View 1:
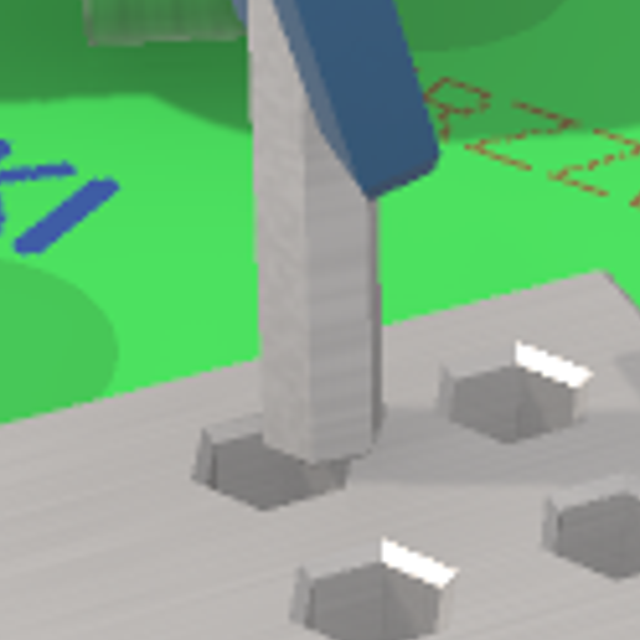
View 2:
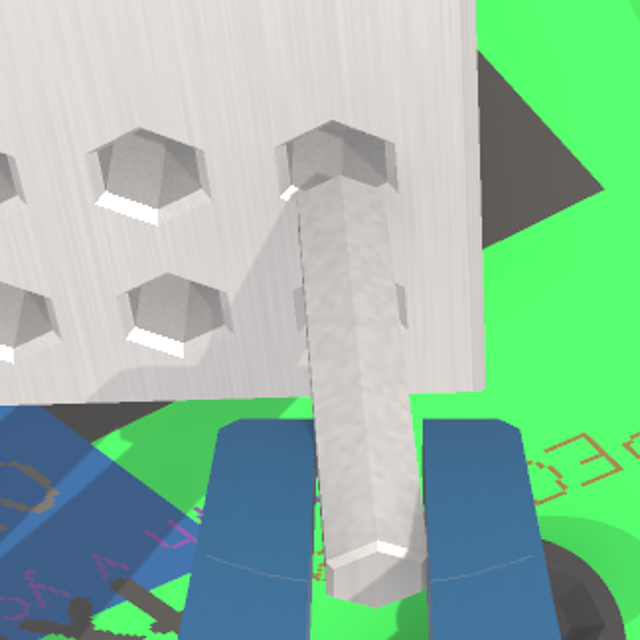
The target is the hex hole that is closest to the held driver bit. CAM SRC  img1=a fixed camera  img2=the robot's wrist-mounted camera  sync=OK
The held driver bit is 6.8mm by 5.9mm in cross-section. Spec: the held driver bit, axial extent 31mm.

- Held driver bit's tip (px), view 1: (323,437)
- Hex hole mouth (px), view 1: (273,457)
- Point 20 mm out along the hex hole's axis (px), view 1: (268,141)
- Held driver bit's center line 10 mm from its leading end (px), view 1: (319,274)
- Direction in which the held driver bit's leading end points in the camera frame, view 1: [0.00, 0.88, 0.47]
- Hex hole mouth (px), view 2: (336,170)
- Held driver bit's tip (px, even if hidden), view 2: (340,205)
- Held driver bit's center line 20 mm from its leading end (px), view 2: (363,434)
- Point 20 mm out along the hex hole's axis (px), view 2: (328,397)
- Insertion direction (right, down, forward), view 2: [0.01, -0.70, 0.72]
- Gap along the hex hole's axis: 0.4 mm
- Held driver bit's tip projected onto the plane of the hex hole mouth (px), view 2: (340,201)
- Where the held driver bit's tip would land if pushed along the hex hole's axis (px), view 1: (324,443)

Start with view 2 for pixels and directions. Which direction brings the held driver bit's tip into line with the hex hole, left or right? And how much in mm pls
0.3 mm left

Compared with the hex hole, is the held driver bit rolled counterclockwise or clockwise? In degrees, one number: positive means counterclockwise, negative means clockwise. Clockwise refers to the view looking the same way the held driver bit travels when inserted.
-4

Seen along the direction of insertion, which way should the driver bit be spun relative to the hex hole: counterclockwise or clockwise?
It should be spun counterclockwise.

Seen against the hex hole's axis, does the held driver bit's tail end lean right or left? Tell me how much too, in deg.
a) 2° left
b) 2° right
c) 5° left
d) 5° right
d

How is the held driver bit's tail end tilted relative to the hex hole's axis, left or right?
Right

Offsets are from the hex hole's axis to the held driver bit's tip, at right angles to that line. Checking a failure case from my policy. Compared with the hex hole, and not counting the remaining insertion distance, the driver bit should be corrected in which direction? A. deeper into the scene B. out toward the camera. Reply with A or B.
B

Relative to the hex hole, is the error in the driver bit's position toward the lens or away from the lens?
Away from the lens

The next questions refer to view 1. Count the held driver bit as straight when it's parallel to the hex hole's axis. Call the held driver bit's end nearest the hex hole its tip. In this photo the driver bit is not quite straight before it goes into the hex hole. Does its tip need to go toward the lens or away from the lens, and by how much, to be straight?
Away from the lens, 5°

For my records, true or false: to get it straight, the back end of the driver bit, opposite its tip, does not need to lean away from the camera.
True
